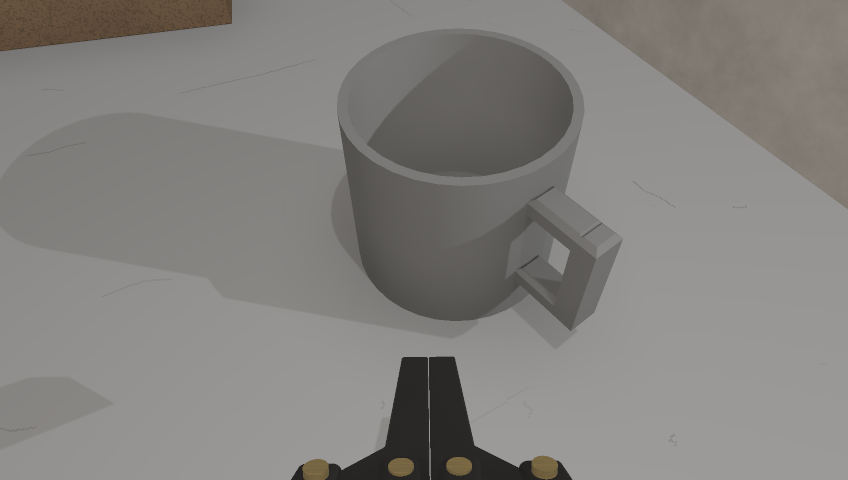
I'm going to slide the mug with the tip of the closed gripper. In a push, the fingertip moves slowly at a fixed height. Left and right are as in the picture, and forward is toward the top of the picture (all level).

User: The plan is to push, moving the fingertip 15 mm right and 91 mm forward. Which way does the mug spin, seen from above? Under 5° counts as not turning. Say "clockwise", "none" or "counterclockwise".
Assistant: none

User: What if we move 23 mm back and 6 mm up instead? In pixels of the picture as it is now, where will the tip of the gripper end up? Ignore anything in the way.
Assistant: (428, 459)
